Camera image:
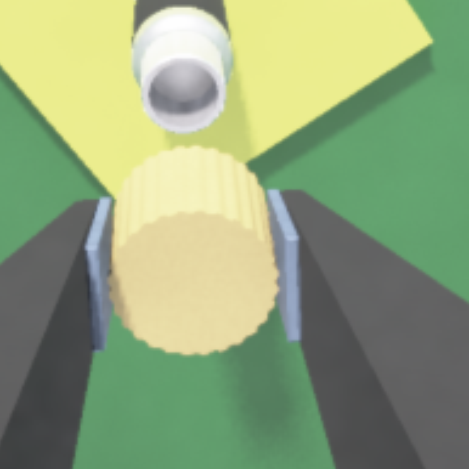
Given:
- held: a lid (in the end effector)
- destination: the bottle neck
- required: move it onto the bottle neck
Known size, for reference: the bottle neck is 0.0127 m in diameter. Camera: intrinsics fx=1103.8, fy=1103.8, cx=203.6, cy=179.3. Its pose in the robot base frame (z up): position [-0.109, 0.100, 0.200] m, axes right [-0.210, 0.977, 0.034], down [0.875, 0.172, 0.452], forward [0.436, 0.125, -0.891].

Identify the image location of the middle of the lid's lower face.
(190, 215)
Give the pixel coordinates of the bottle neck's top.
(183, 95)
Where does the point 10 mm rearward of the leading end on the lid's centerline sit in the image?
(192, 256)
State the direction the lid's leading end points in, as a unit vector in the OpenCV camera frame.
[-0.03, -0.46, 0.89]
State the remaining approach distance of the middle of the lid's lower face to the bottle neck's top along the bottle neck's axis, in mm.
29.4 mm
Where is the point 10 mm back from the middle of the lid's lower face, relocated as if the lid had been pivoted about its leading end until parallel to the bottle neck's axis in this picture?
(192, 255)
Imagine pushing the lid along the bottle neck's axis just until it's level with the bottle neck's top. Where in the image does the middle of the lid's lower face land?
(186, 120)
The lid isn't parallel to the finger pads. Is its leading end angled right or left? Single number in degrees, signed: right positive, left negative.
0
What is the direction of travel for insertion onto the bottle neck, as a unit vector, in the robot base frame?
[0.00, 0.00, -1.00]
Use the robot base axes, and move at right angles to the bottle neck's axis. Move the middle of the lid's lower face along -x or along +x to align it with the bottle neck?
-x
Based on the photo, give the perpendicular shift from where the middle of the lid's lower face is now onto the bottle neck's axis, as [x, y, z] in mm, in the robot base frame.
[-4.0, -1.2, 0.0]
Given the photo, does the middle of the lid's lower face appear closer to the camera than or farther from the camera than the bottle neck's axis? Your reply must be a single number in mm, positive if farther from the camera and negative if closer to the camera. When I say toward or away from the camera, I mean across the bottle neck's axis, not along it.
4.2
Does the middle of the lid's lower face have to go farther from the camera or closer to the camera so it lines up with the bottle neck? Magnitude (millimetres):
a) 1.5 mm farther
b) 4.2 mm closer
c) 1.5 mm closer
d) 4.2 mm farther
b
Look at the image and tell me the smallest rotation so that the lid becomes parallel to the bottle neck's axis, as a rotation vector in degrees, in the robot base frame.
[0, 0, 0]
